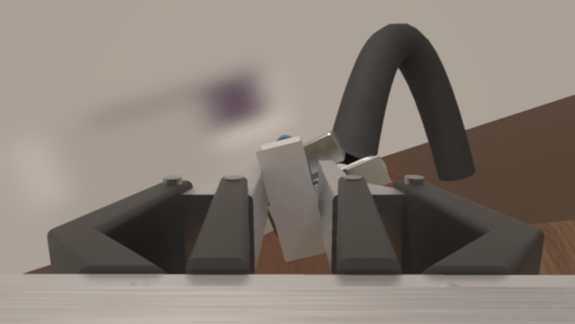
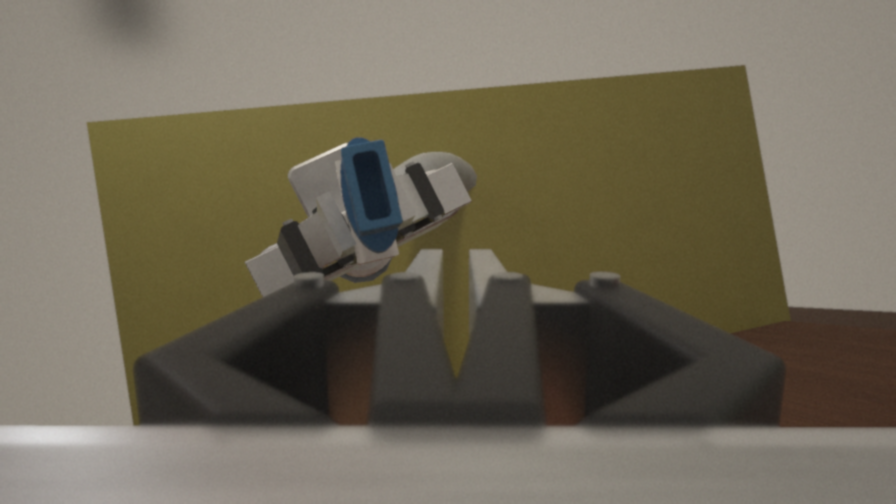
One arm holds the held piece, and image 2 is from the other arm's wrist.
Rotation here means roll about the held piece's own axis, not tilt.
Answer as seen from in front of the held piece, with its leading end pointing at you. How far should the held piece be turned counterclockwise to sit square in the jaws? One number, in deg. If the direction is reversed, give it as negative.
14
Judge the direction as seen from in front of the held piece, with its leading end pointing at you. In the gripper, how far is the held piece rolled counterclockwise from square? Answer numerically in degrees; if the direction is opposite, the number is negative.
-14
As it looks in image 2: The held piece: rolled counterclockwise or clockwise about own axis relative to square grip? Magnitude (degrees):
14 degrees clockwise
